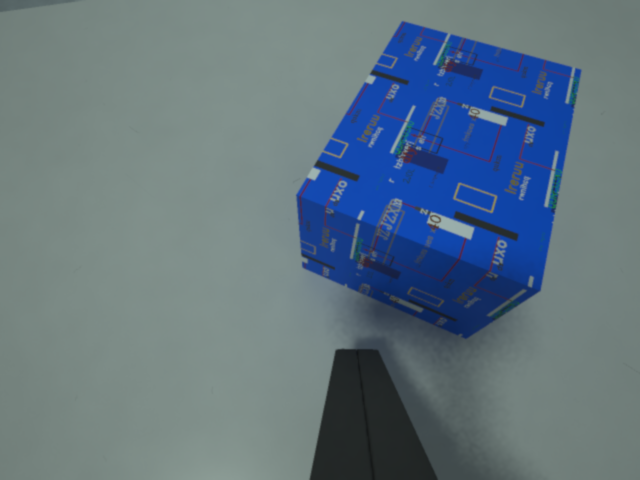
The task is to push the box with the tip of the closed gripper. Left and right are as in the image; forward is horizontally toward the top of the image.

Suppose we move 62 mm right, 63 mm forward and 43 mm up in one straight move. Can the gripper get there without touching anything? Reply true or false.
false

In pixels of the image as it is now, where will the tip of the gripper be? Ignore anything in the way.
(558, 124)

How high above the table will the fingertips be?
72 mm
